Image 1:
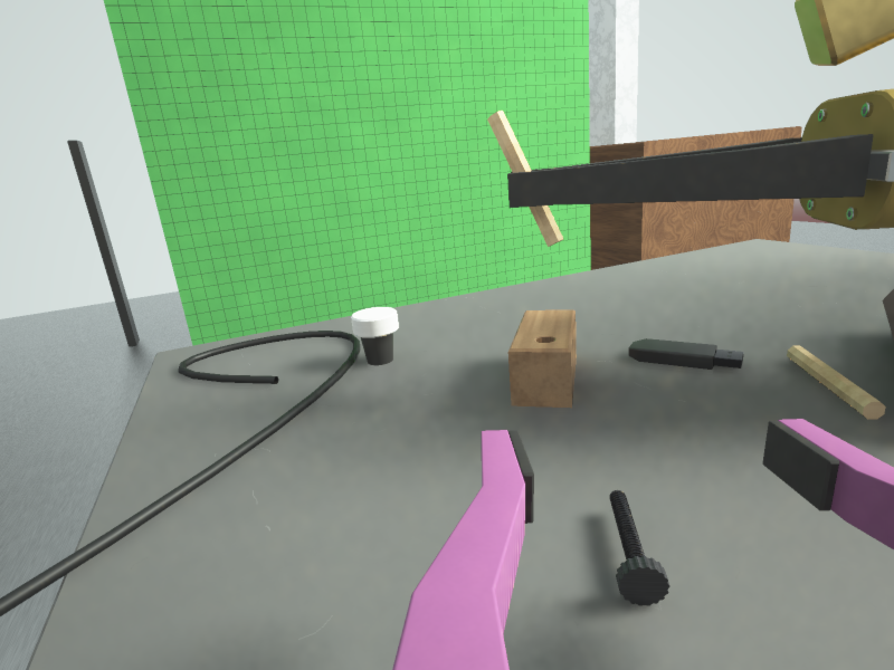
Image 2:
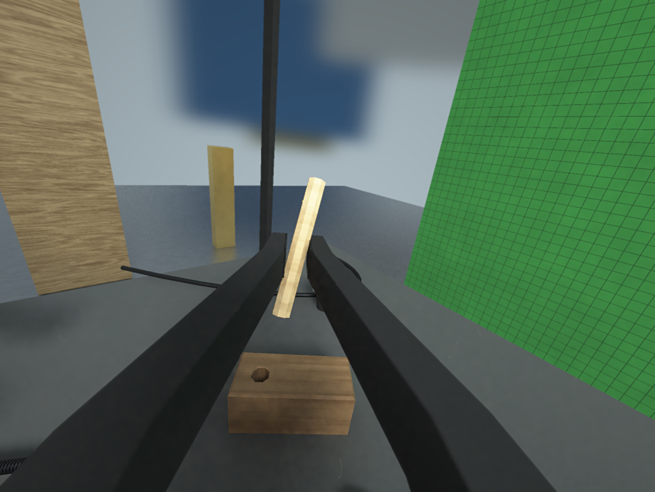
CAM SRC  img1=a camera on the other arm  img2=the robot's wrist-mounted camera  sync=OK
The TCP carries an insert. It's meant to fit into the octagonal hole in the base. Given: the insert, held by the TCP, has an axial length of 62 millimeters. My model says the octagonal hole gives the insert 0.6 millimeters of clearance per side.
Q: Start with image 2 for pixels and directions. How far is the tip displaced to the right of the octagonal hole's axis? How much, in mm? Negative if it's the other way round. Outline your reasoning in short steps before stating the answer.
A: Tip at (280, 314), octagonal hole at (260, 374)
Gap along the axis ≈ 42.0 mm
Pushed straight in, it lands at (276, 383)
Its miss has a component of 16.6 px right
Scale that way ≈ 2.02 px/mm
Offset = 16.6 / 2.02 = 8.2 mm
So: 8.2
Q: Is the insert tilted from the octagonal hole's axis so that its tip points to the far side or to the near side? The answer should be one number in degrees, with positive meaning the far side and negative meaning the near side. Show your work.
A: If it were straight, the insert would be seen about 52° from end-on
It's seen about 76° from end-on
Its upper end leans 76 - 52 = 24° to the far side, so its tip points to the near side
So: -24
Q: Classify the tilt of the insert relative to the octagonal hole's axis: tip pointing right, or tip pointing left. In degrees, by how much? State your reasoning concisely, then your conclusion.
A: Tip at (280, 314)
50 mm back along its center line: (310, 206)
If it were straight, that would be at (287, 202)
The difference has a component of 27.1 px right
At about 2.45 px/mm, that's 27.1 / 2.45 = 11.1 mm
Its upper end leans asin(11.1 / 50) = 13° that way, so its tip points left
So: 13° left
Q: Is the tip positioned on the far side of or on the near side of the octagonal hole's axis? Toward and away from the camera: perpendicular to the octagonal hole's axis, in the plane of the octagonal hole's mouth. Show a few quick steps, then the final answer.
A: Image 2: tip at (280, 314), octagonal hole at (260, 374)
Image 1: tip at (555, 243), octagonal hole at (545, 339)
Let g be the gap along the axis, d the offset away from image 2's camera, and s the offset to the right in image 2
s ≈ 8.2 mm
In image 2 it looks 22.4 mm out along the axis: 0.66 g + 0.75 d - 0.03 s = 22.4
In image 1 it looks 42.4 mm out along the axis: 0.94 g - 0.01 d + 0.33 s = 42.4
Solving: g = 42.2 mm, d = -6.9 mm
So: Near side
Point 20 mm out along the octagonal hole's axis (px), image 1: (543, 296)
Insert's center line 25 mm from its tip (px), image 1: (531, 191)
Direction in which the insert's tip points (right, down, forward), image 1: [0.43, 0.90, 0.01]
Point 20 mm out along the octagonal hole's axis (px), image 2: (261, 344)
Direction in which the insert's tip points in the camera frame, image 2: [-0.25, 0.96, -0.07]
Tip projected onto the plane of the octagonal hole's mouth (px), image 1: (558, 332)
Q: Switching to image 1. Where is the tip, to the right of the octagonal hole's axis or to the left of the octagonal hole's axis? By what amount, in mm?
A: 6.1 mm right
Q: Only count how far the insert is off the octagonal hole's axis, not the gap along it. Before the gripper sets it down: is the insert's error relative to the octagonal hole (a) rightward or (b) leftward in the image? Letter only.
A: a
